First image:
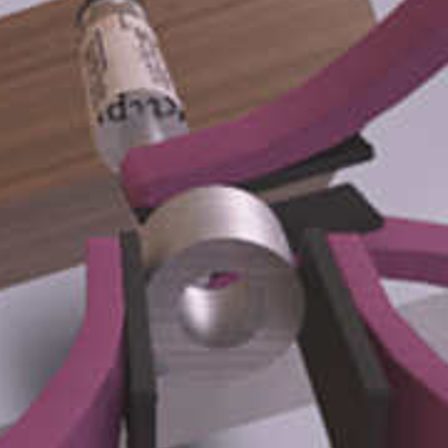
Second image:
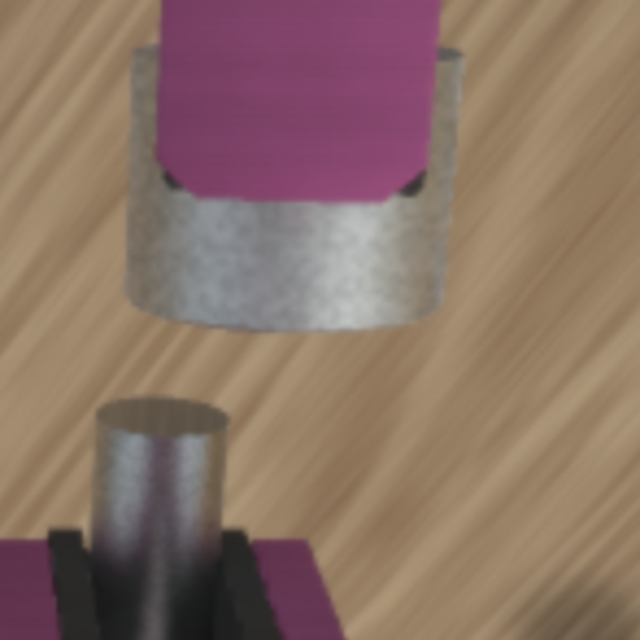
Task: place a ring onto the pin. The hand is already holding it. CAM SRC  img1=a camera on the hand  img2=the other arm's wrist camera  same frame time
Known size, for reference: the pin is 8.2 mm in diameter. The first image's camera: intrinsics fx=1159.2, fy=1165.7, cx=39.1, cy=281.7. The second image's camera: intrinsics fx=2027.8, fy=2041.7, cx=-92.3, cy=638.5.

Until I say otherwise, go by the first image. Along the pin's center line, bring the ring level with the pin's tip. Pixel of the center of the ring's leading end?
(200, 226)
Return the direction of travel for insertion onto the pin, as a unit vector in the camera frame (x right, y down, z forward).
[-0.01, -0.45, 0.89]
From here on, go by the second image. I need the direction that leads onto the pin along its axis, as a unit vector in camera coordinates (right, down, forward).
[-0.01, 0.92, 0.40]
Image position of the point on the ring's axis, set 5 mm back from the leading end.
(286, 212)
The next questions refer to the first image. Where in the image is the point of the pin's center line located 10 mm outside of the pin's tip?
(188, 310)
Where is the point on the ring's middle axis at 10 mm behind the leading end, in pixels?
(219, 294)
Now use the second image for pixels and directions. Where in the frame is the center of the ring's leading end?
(281, 300)
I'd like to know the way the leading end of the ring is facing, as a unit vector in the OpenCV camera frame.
[0.01, 0.93, 0.36]
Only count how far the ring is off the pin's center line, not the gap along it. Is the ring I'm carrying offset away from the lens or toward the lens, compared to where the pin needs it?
It's offset toward the lens.
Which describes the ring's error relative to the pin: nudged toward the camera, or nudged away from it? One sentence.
It's nudged toward the camera.
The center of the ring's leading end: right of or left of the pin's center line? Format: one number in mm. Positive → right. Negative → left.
6
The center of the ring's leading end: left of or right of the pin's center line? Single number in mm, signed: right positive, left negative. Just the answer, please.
6
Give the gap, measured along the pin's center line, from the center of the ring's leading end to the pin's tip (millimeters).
8 mm
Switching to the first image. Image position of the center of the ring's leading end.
(210, 254)
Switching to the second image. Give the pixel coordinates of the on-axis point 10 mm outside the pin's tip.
(173, 252)
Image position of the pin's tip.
(162, 416)
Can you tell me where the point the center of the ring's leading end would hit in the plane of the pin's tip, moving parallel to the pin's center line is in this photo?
(269, 438)
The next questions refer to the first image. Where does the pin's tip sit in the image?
(178, 274)
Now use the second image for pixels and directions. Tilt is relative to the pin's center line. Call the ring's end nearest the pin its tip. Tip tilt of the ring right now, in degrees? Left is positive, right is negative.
-2°
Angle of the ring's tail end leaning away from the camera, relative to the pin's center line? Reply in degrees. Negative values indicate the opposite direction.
2
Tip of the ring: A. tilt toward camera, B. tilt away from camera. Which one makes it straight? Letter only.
B
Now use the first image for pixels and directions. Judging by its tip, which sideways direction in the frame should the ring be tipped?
Left
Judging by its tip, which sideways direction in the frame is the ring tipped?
Right
